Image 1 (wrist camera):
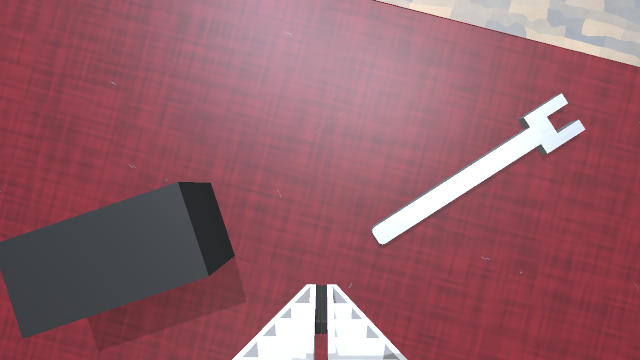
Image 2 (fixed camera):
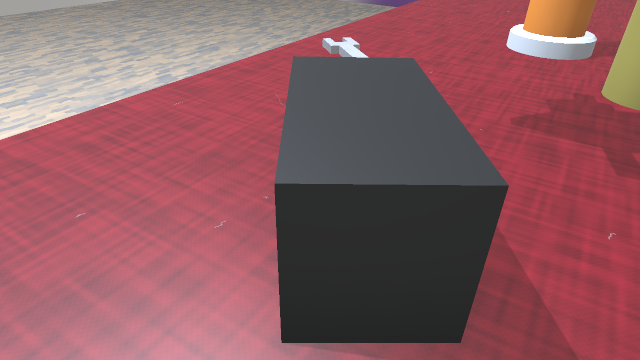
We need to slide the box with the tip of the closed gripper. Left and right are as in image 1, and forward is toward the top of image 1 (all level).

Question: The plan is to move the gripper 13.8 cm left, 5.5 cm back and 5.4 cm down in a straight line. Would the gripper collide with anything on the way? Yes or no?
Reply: No
